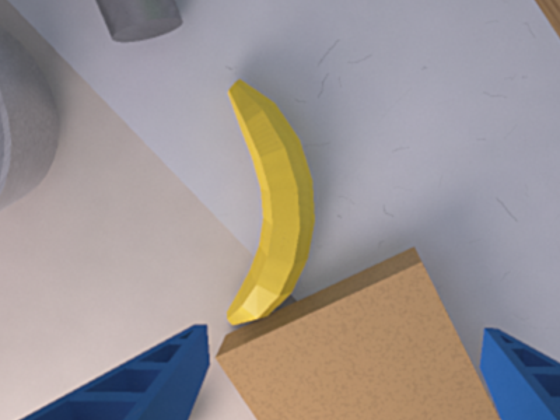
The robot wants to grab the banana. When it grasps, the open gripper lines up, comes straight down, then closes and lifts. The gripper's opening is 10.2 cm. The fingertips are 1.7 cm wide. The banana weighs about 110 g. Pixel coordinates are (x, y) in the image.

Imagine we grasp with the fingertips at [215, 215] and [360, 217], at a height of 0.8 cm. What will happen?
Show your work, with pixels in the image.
Way in: clear.
The fingers overlap it by 2.3 cm from their tips.
Width at the pads: 3.6 cm
Once gripped, the pads press on it about 5° from head-on.
Weight: about 110 g
Center of mass: [275, 217], 1.0 cm horizontally from the middle of where it's gripped
The pads can hold that.
Answer: It's held firmly, and lifts cleanly.
